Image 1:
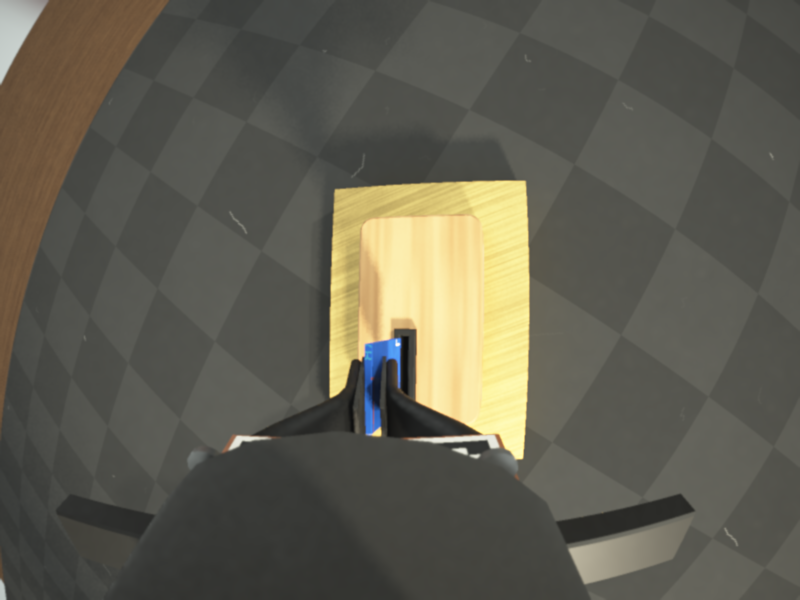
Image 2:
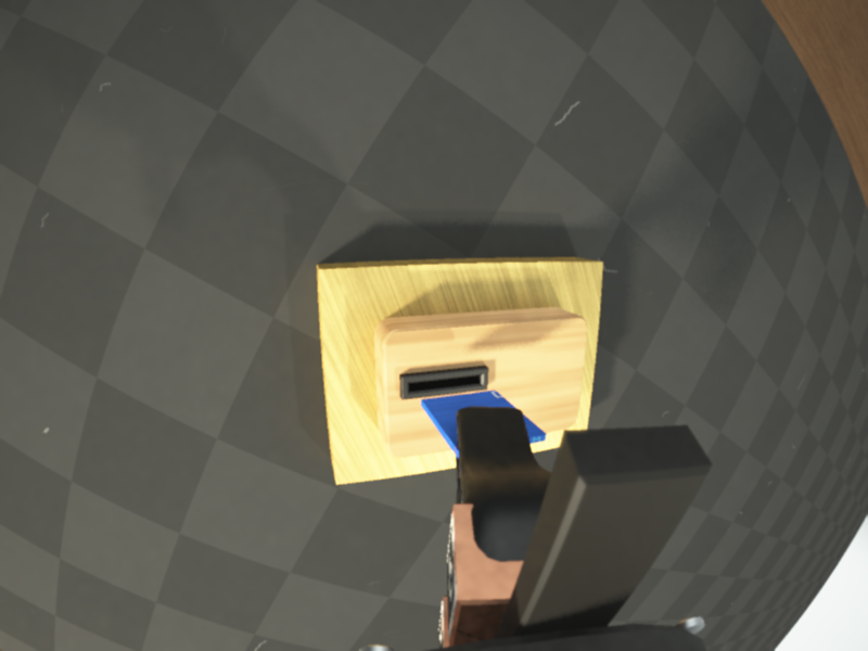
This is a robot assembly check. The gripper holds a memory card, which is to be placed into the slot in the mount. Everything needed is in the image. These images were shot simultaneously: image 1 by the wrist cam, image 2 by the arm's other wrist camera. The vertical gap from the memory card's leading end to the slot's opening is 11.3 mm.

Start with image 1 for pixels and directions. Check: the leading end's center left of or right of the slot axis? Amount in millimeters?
0.2 mm right
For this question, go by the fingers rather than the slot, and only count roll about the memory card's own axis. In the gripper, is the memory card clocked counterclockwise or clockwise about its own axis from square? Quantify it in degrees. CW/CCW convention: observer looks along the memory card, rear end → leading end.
2° clockwise
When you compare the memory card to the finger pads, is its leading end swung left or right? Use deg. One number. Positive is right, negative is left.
14
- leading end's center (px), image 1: (396, 374)
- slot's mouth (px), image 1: (403, 370)
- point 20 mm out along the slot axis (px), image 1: (389, 378)
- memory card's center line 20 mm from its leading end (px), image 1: (380, 383)
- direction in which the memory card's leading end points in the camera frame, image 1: [0.23, 0.04, 0.97]
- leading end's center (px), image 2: (459, 397)
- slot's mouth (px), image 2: (446, 384)
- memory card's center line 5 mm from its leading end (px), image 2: (464, 403)
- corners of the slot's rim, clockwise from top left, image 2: (409, 383), (482, 375), (481, 384), (409, 392)
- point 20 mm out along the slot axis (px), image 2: (468, 408)
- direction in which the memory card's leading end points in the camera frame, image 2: [-0.29, -0.23, 0.93]
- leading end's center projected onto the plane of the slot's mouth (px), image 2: (447, 384)
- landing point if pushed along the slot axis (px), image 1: (404, 370)
